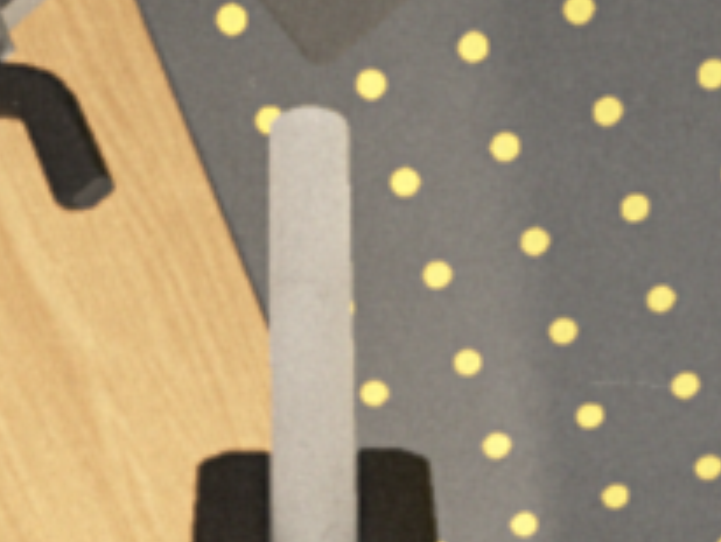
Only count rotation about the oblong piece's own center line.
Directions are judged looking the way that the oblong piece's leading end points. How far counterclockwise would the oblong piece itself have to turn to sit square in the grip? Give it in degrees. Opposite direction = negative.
0
